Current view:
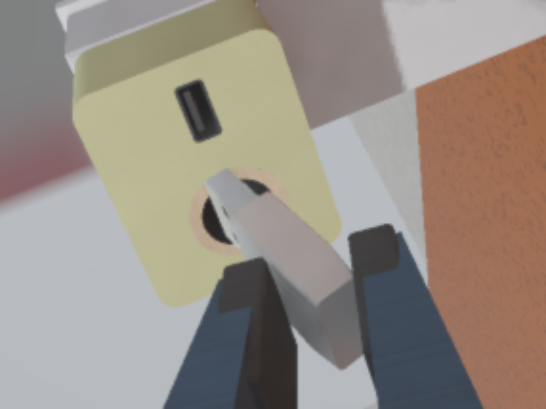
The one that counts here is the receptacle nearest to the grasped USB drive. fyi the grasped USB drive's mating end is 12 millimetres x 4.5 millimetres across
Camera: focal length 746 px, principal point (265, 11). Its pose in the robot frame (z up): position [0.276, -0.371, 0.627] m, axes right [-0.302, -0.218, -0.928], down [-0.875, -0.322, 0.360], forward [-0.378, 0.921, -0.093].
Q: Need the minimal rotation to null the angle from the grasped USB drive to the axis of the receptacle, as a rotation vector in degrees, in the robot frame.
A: [-17, 0, 3]
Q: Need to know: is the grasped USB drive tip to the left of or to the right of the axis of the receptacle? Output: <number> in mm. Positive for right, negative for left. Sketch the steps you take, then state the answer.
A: Tip at (226, 201), receptacle at (198, 111)
Gap along the axis ≈ 32.0 mm
Pushed straight in, it lands at (199, 114)
Its miss has a component of 0.4 px right
Scale that way ≈ 4.94 px/mm
Offset = 0.4 / 4.94 = 0.1 mm
Final answer: 0.1
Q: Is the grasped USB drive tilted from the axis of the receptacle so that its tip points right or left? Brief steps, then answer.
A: Tip at (226, 201)
30 mm back along its center line: (329, 305)
If it were straight, that would be at (266, 332)
The difference has a component of 68.9 px right
At about 7.75 px/mm, that's 68.9 / 7.75 = 8.9 mm
Its tail end leans asin(8.9 / 30) = 17° that way, so its tip points left
Final answer: Left
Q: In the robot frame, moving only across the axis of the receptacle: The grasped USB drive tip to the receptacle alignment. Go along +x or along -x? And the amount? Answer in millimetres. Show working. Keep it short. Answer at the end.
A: Move right ≈ -0.1 mm, along [-0.08, 0.00, -1.00]
Move to the far side ≈ -0.7 mm, along [-1.00, 0.00, 0.08]
x: -0.1 × -0.08 + -0.7 × -1.0 = 0.7 mm
Final answer: 0.7 mm +x
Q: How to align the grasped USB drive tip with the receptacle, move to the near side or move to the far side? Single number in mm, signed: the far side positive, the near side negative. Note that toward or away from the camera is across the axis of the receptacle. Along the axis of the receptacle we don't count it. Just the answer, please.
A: -0.7
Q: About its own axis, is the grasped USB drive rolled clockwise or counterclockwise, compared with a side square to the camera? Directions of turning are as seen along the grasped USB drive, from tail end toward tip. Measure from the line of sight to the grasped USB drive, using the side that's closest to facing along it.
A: Clockwise
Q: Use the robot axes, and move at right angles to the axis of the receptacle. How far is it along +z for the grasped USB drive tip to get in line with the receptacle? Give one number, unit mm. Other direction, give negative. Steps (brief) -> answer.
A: Move right ≈ -0.1 mm, along [-0.08, 0.00, -1.00]
Move to the far side ≈ -0.7 mm, along [-1.00, 0.00, 0.08]
z: -0.1 × -1.0 + -0.7 × 0.08 = 0.0 mm
Final answer: 0.0
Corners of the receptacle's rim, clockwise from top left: (176, 90), (199, 81), (219, 131), (197, 140)
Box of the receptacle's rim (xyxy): [176, 81, 219, 140]
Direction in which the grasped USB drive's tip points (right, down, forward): [-0.49, -0.24, 0.84]
